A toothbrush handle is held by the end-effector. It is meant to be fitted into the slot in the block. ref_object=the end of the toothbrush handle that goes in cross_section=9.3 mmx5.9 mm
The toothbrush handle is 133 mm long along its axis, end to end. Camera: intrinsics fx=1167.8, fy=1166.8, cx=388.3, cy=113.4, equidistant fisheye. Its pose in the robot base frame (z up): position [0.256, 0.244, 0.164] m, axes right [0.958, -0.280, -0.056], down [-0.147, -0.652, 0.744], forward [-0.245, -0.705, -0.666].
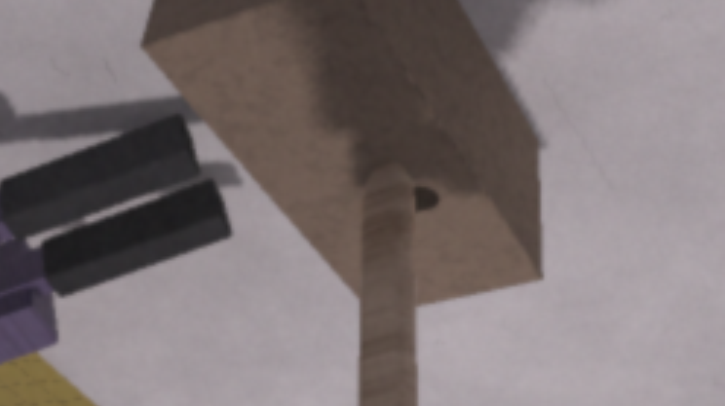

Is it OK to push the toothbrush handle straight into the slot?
Not yet. Tilt the toothbrush handle's tail end 3.2 deg left, pivoting on its leading end. Turn it 4.0 deg clockwise, as seen from its tail end. Move the toothbrush handle 4.3 mm right and 9.7 mm farther from the camera. Then guide it straight in.

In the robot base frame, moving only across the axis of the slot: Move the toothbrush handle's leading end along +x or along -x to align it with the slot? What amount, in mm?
1.1 mm +x

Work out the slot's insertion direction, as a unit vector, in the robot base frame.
[0.00, 0.00, -1.00]

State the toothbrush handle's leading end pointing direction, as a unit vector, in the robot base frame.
[-0.06, -0.01, -1.00]

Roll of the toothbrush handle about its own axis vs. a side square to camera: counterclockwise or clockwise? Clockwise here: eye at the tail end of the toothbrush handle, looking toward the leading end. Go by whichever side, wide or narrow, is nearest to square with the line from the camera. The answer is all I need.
counterclockwise

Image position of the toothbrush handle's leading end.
[388, 171]

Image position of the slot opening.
[410, 200]

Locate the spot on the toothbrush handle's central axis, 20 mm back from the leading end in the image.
[387, 265]

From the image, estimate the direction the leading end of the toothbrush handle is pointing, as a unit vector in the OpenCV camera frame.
[0.00, -0.73, 0.68]

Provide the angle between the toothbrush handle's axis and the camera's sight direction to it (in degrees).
49.6

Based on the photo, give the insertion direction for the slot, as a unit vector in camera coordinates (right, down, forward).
[0.06, -0.74, 0.67]

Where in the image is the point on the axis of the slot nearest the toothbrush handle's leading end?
[410, 206]

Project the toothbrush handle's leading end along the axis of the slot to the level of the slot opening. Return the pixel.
[388, 164]
